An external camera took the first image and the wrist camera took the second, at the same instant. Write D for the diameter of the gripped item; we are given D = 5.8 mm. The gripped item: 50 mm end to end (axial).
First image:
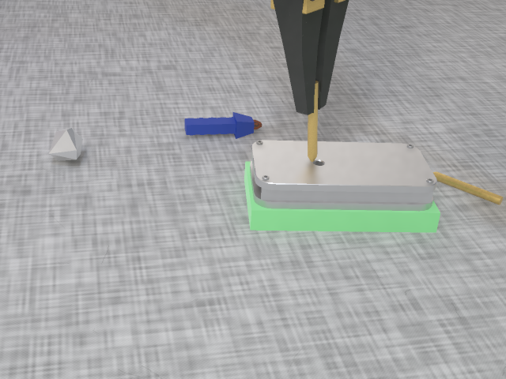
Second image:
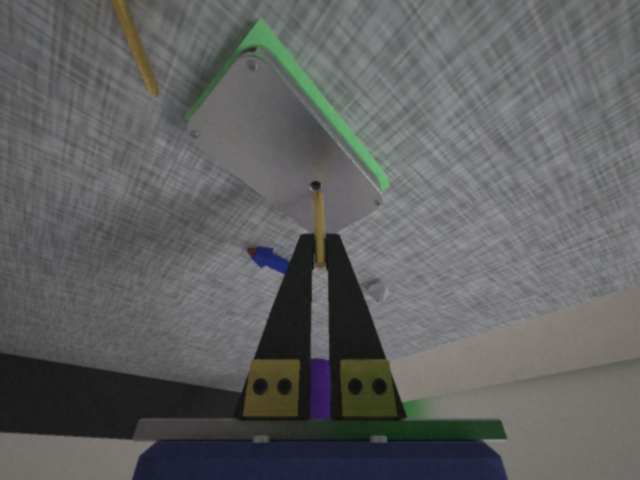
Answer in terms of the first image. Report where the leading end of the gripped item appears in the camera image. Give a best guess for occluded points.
(312, 161)
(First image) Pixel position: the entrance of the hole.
(319, 162)
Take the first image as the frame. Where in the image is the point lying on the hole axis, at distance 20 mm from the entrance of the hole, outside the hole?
(322, 132)
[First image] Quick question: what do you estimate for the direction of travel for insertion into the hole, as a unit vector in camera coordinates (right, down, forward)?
[-0.06, 0.86, 0.50]
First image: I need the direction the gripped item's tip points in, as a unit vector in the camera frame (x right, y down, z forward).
[0.03, 0.88, 0.47]
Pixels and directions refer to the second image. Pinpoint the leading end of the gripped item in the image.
(317, 191)
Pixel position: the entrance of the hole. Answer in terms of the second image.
(315, 186)
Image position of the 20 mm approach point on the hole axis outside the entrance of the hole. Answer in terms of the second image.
(315, 209)
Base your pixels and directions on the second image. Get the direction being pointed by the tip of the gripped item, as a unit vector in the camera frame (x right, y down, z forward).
[-0.03, -0.81, 0.59]
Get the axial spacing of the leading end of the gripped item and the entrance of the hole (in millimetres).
0 mm
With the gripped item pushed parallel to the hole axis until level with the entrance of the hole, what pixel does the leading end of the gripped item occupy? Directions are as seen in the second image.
(317, 191)
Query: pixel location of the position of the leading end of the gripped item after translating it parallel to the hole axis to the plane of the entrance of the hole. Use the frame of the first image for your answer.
(312, 161)
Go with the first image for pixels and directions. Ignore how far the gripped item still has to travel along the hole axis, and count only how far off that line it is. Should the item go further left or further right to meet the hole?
right
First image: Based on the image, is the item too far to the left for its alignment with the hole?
Yes
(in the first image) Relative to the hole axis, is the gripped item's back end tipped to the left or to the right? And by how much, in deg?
left, 5°
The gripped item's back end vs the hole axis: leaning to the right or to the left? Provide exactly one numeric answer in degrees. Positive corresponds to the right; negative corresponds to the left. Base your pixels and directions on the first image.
-5
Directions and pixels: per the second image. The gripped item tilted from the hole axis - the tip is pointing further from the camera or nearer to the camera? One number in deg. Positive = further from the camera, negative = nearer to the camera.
-5
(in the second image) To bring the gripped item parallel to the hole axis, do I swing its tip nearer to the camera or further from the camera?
further
